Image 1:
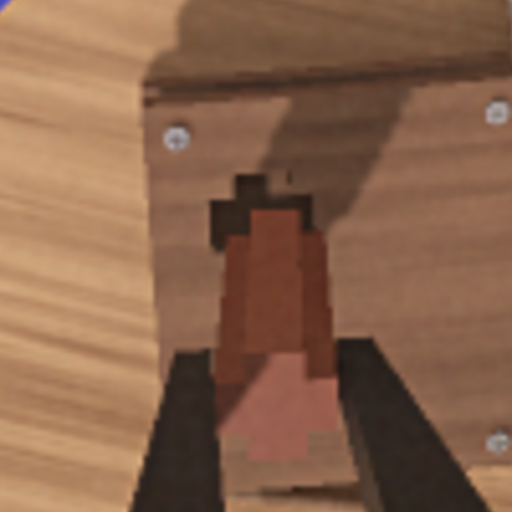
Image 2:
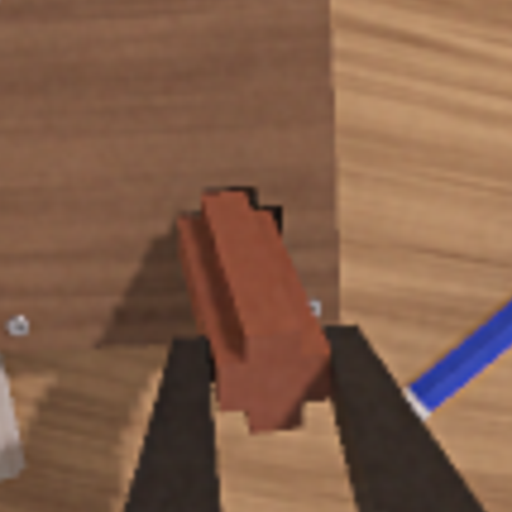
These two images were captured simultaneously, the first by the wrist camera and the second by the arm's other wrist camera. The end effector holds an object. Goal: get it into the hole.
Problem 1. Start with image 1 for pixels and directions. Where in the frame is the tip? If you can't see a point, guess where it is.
[277, 254]
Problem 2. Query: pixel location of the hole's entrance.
[263, 223]
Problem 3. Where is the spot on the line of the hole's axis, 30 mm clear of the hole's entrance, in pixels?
[277, 293]
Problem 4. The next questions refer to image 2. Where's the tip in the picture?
[224, 234]
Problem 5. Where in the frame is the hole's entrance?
[232, 233]
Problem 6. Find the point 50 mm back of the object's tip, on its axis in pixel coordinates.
[270, 369]
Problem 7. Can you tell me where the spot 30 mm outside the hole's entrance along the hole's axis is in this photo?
[242, 305]
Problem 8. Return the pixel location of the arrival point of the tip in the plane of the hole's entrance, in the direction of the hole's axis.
[222, 218]
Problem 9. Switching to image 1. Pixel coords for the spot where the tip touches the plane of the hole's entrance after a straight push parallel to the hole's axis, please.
[274, 239]
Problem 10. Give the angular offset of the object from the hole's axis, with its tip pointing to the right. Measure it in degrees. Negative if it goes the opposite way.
4
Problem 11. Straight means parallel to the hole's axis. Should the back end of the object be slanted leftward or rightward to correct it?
It should be slanted rightward.
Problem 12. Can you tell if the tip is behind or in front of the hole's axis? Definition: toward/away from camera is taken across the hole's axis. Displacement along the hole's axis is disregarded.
Behind
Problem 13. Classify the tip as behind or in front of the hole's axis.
Behind
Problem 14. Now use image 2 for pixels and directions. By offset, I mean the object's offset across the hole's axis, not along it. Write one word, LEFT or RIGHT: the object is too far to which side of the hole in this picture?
LEFT
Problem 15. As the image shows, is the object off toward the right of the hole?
No
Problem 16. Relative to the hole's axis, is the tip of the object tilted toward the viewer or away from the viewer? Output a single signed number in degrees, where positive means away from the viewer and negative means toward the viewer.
-1
